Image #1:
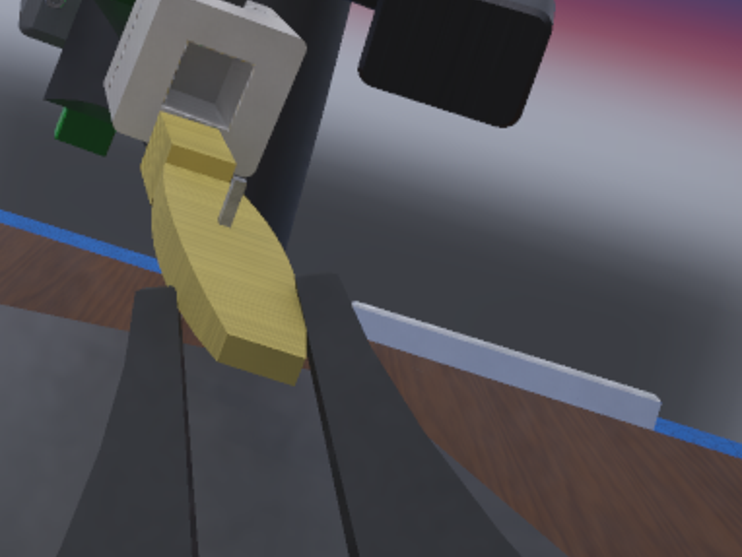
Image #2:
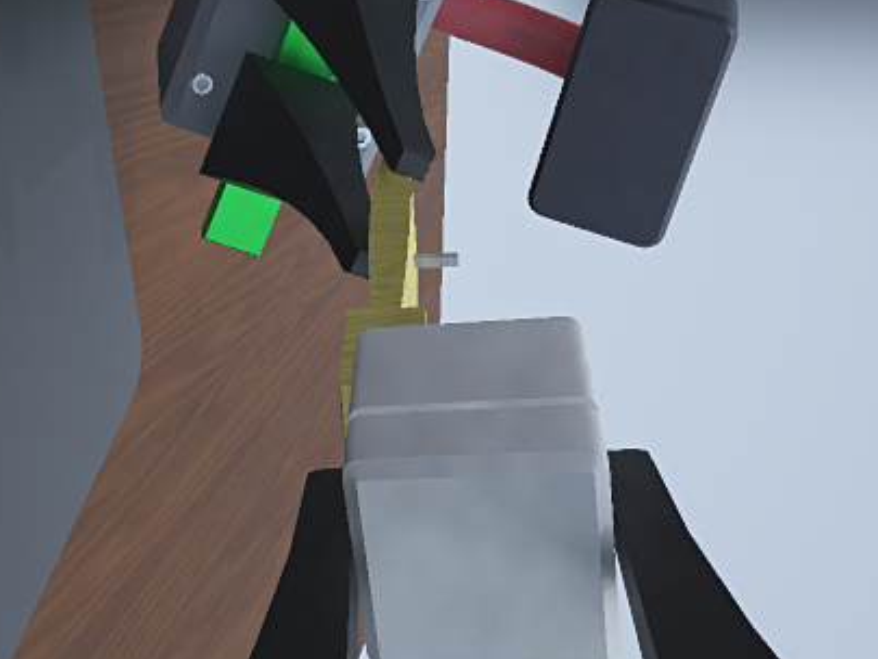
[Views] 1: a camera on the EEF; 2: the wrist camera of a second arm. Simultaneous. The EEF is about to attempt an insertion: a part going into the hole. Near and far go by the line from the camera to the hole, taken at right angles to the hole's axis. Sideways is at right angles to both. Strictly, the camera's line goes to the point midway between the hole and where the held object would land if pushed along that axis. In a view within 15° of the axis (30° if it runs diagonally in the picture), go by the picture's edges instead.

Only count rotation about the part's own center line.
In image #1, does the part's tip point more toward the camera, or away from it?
Away
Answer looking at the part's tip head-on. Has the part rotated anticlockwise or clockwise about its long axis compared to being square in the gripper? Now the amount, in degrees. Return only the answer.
Anticlockwise, 26°
